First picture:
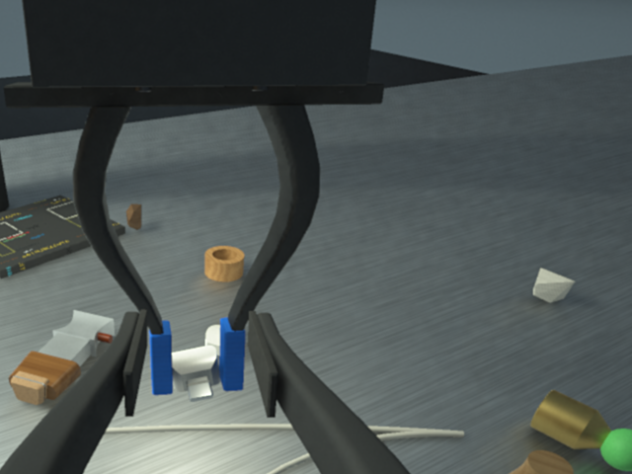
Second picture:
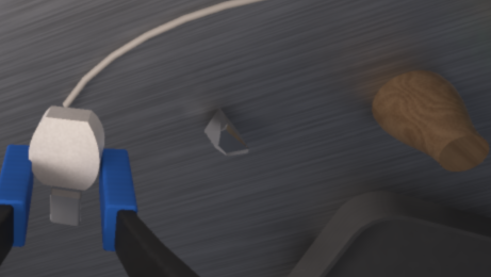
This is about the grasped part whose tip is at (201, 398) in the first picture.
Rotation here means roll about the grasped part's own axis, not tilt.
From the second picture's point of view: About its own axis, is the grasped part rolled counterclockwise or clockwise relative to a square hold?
clockwise

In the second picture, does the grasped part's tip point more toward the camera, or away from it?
away
